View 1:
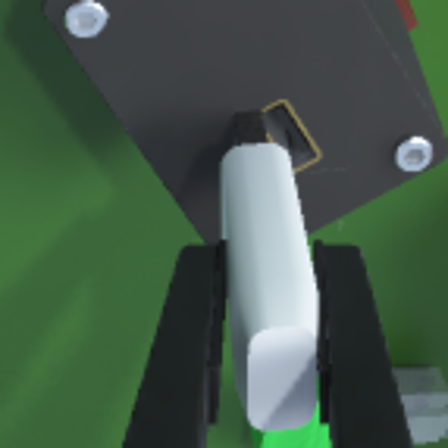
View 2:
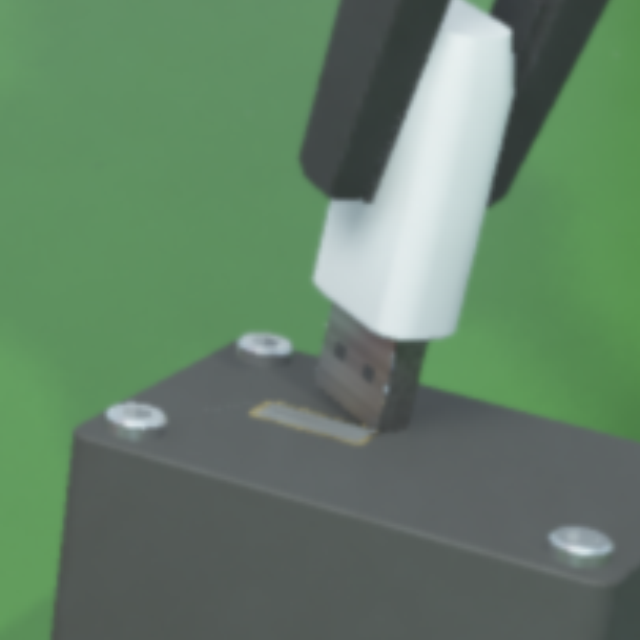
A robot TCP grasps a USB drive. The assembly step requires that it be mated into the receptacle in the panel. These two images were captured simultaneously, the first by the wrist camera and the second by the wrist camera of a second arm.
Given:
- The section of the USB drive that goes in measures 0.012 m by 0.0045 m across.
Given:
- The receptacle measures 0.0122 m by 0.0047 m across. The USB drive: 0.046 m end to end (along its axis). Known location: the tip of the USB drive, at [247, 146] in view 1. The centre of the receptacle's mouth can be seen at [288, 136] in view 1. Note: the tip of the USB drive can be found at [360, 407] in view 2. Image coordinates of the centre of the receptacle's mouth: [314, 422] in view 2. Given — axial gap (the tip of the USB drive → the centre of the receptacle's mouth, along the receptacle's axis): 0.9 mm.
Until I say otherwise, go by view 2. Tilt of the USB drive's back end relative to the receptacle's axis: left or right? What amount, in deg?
Right, 5°
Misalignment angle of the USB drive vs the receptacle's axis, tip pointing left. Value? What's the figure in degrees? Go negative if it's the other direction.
5
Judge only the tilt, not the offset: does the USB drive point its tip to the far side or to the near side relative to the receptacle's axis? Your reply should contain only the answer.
Far side
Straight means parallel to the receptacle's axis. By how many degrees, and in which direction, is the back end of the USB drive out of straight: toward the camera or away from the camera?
6°, toward the camera
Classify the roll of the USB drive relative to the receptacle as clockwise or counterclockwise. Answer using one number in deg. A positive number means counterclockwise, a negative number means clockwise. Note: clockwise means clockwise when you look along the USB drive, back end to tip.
-29
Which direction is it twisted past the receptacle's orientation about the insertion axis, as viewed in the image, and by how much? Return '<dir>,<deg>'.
clockwise,29
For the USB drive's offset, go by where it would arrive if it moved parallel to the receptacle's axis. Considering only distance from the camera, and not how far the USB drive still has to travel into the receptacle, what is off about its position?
It is too far from the camera
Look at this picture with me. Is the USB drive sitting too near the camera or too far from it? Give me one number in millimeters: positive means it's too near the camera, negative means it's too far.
-4 mm
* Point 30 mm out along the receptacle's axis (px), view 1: [314, 294]
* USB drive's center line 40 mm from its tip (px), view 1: [276, 340]
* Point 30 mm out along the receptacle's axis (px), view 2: [350, 155]
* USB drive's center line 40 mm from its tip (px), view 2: [439, 67]
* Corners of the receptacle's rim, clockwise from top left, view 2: [254, 414], [272, 403], [375, 431], [357, 442]
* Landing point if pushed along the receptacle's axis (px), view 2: [359, 414]
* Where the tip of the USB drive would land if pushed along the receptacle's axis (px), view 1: [247, 142]
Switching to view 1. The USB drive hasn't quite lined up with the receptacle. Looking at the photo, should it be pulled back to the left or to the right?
It should be pulled back to the right.
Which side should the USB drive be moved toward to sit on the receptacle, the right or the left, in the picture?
right
